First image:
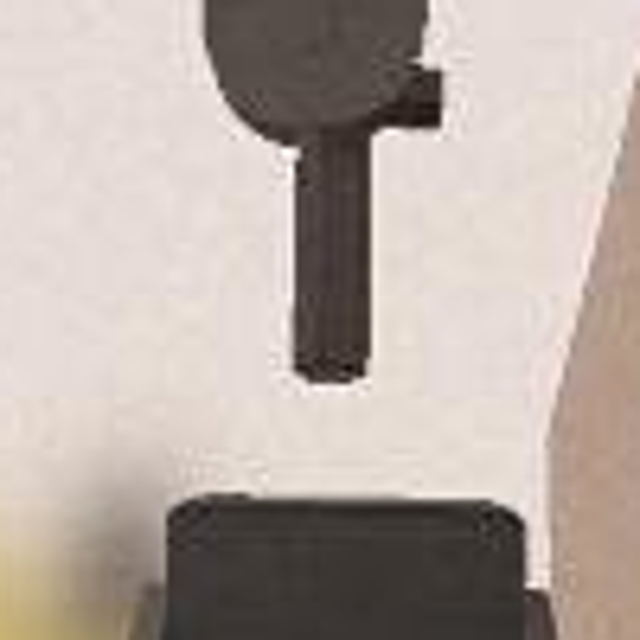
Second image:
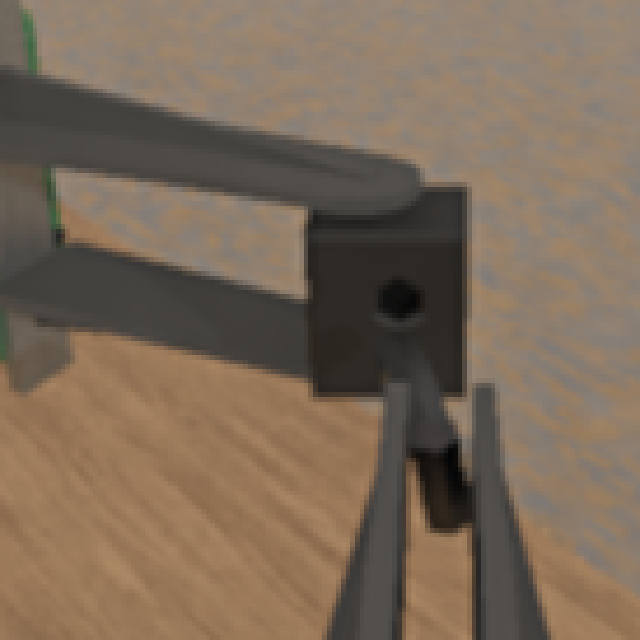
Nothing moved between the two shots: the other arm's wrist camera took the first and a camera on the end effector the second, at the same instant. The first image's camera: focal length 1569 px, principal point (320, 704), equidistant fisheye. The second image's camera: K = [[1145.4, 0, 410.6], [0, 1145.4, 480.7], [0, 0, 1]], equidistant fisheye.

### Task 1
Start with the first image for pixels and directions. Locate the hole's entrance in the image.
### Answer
(314, 498)
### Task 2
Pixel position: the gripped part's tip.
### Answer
(330, 376)
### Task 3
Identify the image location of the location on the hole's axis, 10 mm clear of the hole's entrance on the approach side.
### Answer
(316, 403)
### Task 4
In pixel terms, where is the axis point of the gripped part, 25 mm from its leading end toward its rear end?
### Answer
(333, 156)
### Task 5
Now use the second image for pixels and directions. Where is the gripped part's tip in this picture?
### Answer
(396, 347)
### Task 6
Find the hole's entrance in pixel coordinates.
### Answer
(398, 304)
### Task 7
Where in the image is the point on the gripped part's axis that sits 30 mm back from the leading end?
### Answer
(433, 445)
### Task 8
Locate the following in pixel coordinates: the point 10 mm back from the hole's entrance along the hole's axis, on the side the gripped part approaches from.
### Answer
(396, 331)
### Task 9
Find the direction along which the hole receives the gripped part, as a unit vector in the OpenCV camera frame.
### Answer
[0.03, -0.59, 0.81]
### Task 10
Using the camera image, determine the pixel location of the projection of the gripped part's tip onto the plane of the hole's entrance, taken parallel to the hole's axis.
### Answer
(399, 311)
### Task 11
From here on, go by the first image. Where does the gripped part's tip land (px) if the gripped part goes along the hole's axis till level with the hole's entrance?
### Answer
(328, 499)
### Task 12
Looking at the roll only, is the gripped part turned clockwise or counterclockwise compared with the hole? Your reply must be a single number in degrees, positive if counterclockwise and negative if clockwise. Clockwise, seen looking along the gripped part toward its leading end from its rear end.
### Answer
9.4
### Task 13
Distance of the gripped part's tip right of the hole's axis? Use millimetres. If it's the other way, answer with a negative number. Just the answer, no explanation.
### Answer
1.4
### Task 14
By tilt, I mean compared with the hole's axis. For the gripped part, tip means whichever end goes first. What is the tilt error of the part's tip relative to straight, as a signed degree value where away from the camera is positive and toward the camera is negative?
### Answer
-12.4°
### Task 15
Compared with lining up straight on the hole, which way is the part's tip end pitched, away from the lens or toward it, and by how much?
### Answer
Toward the lens, 12.4°
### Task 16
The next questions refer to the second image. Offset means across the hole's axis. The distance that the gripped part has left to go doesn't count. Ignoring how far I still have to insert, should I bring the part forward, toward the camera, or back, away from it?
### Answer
I should bring it forward.
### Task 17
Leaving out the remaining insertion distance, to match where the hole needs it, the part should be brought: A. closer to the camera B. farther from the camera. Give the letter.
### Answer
A
